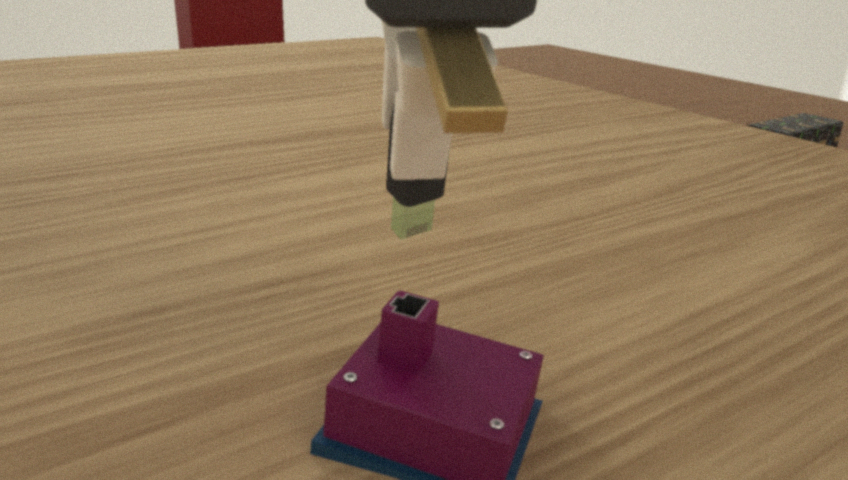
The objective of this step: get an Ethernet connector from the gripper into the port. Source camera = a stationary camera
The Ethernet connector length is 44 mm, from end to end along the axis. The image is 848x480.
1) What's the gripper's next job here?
Tilt the Ethernet connector's back end 14° away from the viewer, pivoting on its tip. Roll it 37° anticlockwise, as seen from its back end. Move the Ethernet connector 3 mm to the right and 12 mm toward the viewer. Then push it straight in.
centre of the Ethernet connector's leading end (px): x=411, y=229
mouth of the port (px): x=410, y=305
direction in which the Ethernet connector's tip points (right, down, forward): [-0.08, 0.78, 0.63]
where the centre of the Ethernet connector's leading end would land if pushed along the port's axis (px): x=404, y=286
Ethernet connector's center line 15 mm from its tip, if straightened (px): x=416, y=186
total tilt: 14°
